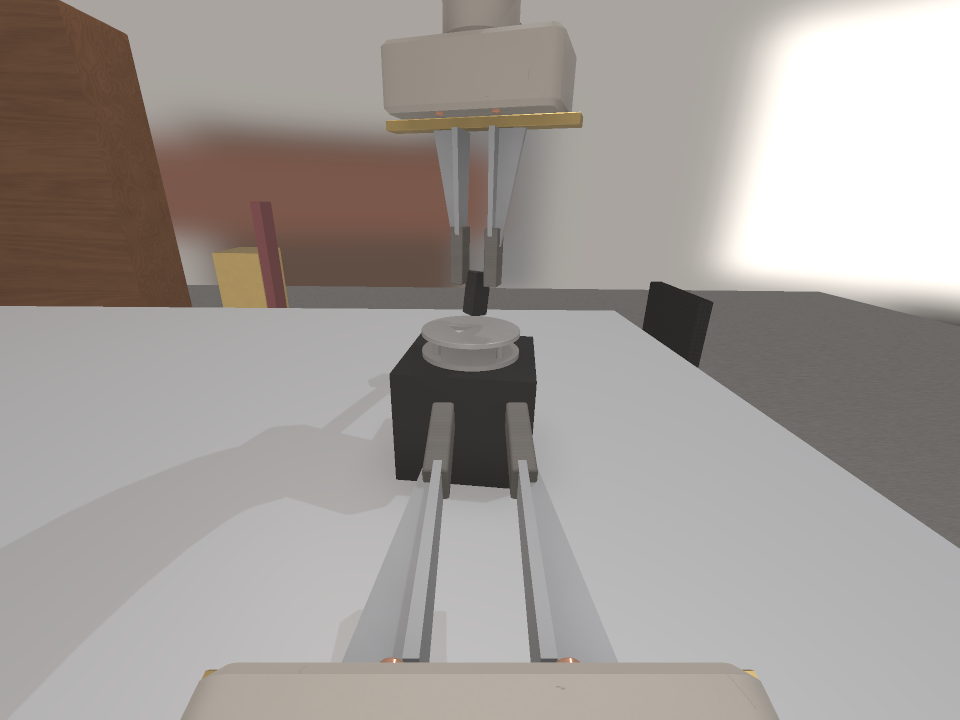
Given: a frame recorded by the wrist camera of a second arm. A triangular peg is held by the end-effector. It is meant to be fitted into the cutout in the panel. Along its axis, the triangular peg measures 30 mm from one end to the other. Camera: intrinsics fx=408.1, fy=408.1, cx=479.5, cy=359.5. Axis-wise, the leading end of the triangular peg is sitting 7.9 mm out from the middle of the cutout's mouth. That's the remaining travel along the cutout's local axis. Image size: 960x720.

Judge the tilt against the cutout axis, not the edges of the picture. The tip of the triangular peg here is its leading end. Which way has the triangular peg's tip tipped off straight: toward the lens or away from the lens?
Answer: Toward the lens, by 8°.

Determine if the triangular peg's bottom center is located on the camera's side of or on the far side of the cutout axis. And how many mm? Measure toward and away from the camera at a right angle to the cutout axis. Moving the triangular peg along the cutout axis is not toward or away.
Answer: Can't tell exactly from this view: probably between 0.0 mm and 11.0 mm to the far side. I'd look again from closer, or from another side.

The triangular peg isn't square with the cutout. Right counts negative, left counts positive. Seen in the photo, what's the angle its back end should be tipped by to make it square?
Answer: 6°

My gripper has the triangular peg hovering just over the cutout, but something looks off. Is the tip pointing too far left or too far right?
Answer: Too far left.
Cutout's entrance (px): (460, 328)
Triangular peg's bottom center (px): (473, 314)
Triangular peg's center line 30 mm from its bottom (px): (478, 271)
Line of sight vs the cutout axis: 73°
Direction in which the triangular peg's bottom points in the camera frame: [-0.12, 0.97, 0.23]
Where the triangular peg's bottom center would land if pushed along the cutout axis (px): (473, 325)
